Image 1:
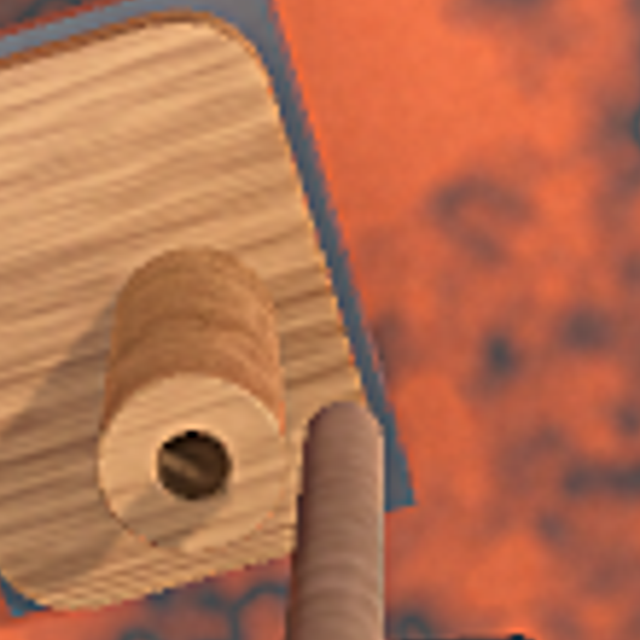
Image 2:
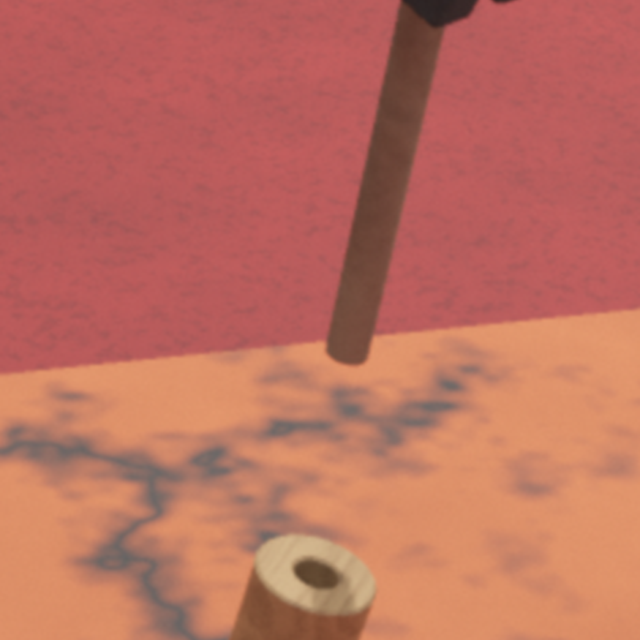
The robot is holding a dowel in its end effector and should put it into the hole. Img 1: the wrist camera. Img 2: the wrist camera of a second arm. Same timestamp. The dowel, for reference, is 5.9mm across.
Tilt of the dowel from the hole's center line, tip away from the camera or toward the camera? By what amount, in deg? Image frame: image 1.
Away, 3°

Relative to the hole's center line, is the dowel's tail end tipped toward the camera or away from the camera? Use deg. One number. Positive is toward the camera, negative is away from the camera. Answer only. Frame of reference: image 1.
3

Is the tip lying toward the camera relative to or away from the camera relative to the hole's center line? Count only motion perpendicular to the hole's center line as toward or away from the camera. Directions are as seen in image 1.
Toward

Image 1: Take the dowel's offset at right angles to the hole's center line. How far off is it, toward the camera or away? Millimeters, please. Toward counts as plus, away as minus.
+12 mm

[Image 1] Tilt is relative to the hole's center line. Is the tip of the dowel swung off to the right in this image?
Yes.

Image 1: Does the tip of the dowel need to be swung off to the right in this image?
No.
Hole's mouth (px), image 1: (192, 467)
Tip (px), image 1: (343, 438)
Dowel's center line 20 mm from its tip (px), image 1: (338, 535)
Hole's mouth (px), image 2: (317, 572)
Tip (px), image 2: (346, 353)
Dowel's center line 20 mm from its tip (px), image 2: (376, 220)
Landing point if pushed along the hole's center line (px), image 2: (299, 497)
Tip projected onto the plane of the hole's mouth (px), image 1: (327, 333)
